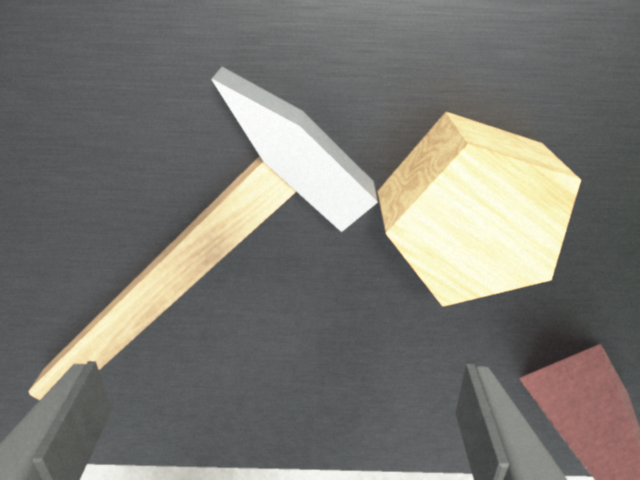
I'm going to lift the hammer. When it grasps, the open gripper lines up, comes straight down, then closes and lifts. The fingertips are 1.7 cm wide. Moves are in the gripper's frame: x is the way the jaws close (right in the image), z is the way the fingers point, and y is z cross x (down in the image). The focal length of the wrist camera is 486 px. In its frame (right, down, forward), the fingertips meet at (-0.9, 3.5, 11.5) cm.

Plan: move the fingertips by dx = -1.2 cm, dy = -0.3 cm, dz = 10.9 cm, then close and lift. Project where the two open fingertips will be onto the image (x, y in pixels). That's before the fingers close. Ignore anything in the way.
(174, 180) and (371, 181)

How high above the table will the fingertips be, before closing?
2.9 cm

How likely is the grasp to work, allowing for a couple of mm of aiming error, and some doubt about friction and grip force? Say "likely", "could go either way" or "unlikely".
unlikely
